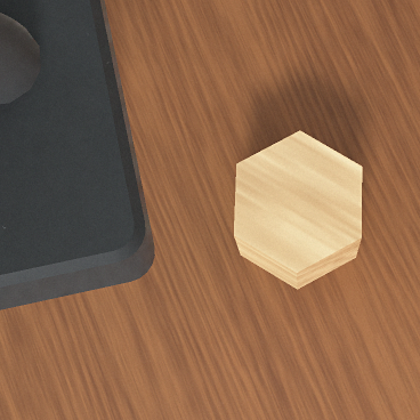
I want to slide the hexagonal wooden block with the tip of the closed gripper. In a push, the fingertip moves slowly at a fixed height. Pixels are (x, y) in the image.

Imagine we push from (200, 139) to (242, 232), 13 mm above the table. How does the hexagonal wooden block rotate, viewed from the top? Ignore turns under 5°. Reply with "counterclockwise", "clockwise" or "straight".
counterclockwise
